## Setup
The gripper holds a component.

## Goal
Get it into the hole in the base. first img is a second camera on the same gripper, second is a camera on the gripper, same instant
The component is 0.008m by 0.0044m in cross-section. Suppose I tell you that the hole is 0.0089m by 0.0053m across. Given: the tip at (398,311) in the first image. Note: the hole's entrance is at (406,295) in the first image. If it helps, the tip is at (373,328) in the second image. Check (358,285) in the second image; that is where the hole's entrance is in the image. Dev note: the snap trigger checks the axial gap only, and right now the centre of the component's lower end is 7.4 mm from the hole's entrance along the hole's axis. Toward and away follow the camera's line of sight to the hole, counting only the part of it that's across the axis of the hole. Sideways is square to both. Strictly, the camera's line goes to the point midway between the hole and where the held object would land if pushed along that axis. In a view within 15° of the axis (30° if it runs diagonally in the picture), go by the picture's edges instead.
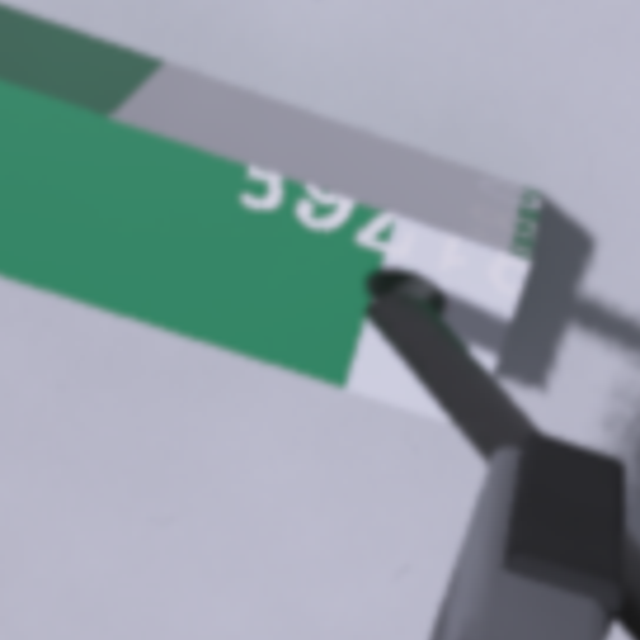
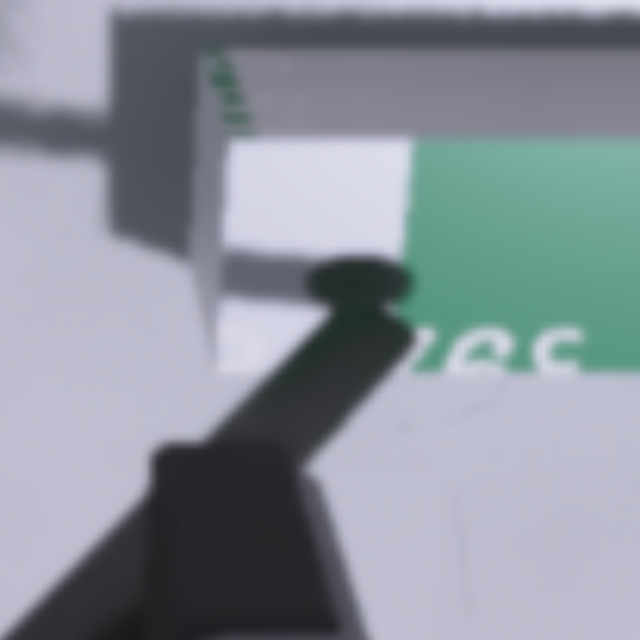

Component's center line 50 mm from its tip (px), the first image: (617,567)
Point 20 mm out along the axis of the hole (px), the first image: (382,364)
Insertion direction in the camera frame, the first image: [0.00, -0.48, 0.88]
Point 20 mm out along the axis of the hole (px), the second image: (398,383)
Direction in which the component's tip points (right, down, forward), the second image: [0.49, -0.44, 0.75]
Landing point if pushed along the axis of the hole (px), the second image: (359,294)
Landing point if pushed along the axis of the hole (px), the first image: (406,287)
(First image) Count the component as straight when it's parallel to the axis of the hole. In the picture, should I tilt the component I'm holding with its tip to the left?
No
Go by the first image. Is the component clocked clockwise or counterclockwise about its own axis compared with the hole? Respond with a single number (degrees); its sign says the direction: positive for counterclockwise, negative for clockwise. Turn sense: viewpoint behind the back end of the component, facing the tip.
0
